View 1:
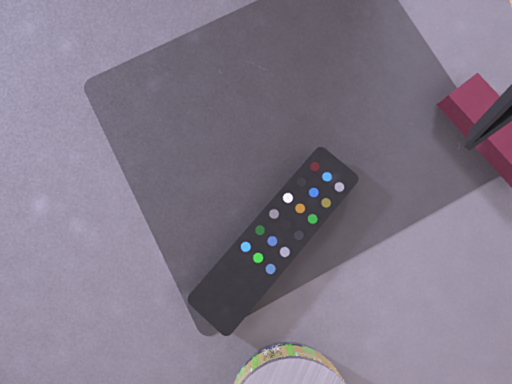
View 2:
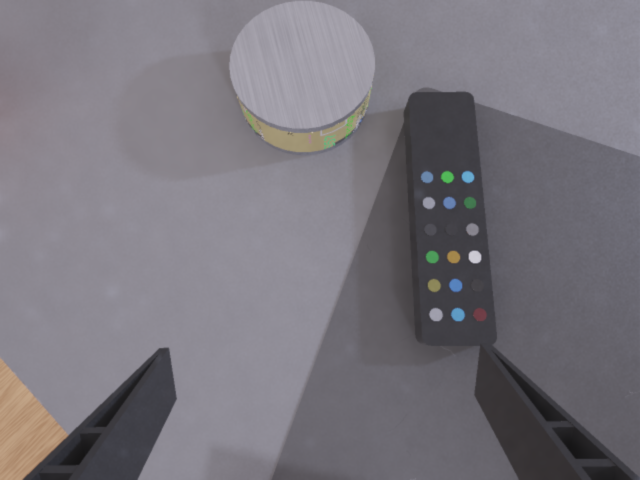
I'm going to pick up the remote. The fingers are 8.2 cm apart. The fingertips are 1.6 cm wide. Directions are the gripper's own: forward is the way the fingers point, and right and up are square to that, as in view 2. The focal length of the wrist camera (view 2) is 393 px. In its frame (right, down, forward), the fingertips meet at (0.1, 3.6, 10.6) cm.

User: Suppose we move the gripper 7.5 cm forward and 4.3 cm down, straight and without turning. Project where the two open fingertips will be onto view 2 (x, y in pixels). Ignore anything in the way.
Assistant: (240, 353) and (408, 350)

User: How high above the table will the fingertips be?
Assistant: 3.8 cm

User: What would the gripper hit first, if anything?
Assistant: Nothing

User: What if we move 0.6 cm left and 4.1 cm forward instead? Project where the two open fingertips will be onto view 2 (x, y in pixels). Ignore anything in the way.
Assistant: (197, 304) and (419, 301)

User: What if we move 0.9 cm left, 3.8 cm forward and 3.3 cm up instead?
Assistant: (174, 221) and (417, 217)
